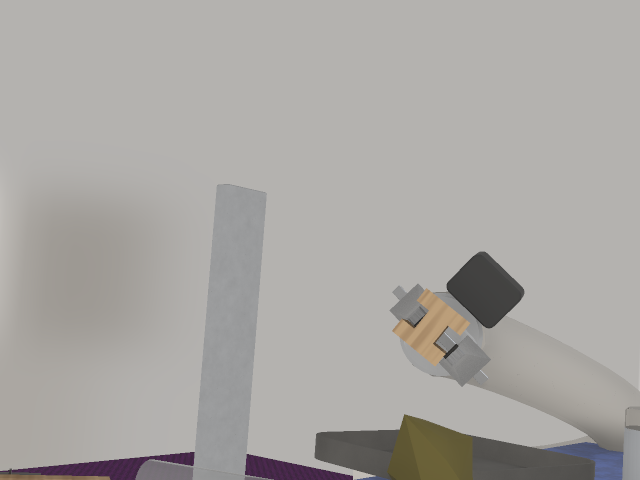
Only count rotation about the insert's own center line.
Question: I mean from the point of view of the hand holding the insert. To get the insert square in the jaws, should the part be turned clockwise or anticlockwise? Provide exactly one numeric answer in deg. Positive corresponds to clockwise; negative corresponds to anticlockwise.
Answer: -7
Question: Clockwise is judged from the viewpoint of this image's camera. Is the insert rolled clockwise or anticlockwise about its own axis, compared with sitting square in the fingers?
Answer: anticlockwise
